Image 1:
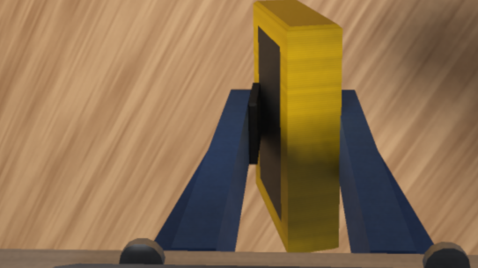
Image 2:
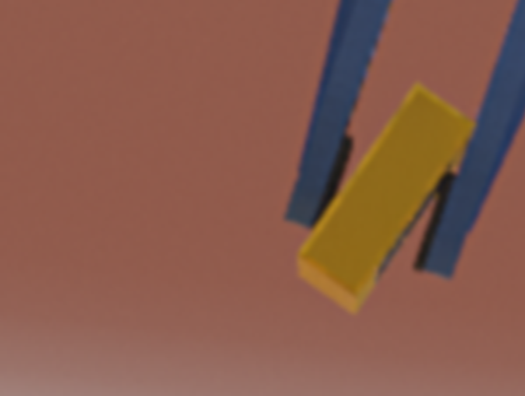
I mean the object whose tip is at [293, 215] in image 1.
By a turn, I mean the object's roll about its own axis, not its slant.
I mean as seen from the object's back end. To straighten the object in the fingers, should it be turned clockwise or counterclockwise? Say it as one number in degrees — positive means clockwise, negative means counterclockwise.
15.3

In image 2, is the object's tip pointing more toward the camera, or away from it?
Toward

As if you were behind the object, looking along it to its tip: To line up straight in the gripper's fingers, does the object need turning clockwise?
Yes

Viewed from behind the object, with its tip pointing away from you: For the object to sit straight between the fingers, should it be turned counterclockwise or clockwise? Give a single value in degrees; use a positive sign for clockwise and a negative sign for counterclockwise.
15.3
